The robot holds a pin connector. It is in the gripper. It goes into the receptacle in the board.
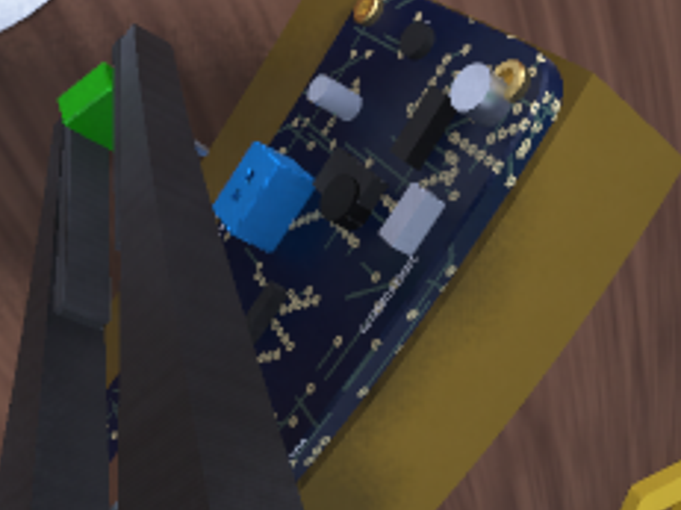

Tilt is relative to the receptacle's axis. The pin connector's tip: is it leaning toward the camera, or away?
away
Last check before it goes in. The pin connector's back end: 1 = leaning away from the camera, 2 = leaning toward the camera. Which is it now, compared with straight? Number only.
2
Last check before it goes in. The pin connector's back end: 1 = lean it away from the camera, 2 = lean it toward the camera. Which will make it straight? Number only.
1
